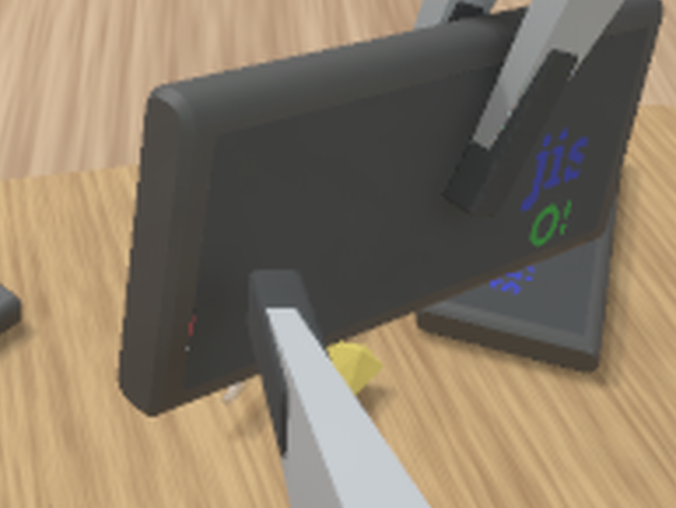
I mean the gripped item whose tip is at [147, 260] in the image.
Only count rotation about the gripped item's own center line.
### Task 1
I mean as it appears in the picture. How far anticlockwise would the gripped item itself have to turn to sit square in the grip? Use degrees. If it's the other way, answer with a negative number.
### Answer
-5

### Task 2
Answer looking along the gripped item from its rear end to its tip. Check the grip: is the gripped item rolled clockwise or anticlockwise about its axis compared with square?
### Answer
clockwise
